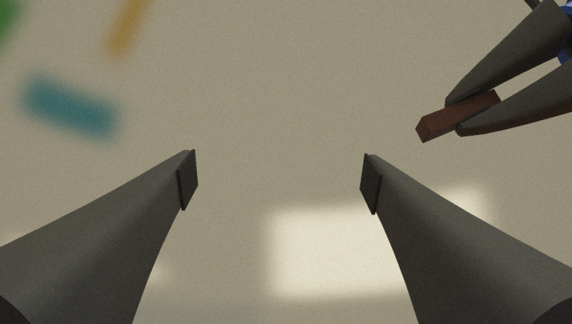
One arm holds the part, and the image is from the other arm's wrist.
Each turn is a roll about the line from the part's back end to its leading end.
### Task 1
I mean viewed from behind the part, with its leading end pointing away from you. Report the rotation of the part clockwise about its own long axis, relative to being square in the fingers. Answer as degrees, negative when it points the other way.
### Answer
0
